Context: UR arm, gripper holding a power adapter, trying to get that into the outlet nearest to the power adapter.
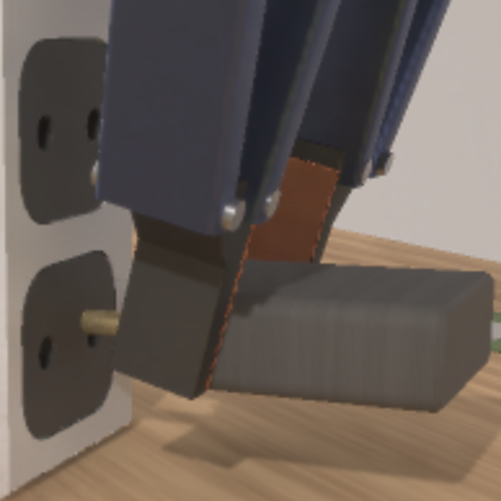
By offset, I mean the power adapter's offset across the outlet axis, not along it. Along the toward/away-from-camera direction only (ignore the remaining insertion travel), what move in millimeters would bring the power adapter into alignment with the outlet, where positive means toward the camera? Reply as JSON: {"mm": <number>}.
{"mm": 7}
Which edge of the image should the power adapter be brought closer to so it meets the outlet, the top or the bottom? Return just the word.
bottom
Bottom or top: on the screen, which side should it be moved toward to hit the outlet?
bottom
